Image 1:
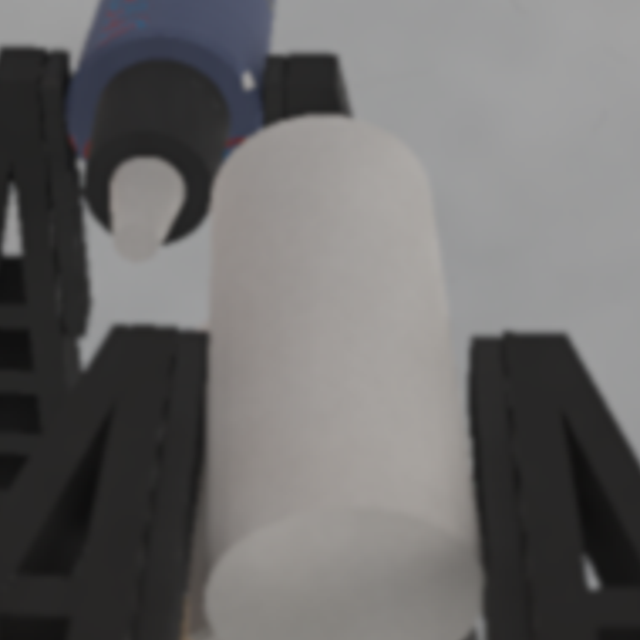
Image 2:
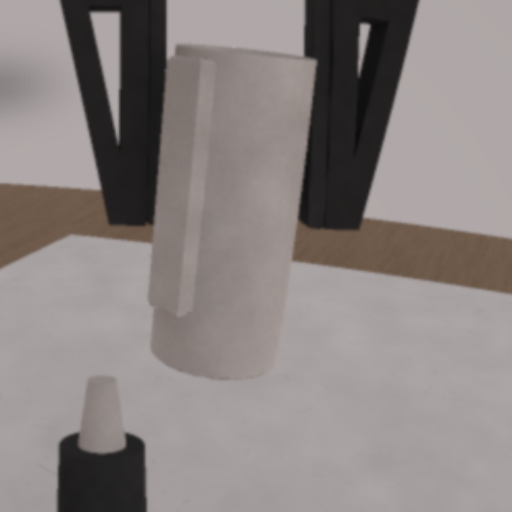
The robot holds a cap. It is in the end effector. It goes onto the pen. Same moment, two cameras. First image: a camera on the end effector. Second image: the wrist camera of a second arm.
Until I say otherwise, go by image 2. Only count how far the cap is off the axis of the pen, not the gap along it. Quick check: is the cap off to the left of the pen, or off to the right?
It's off to the right.

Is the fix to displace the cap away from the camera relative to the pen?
No

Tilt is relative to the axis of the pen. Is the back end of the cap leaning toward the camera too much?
Yes

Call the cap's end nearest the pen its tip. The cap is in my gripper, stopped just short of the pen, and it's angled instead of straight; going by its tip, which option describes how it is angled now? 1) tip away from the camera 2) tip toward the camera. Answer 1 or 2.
1

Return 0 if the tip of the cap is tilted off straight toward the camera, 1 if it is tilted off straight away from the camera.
1

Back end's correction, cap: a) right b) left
b

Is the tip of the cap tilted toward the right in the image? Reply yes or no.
no
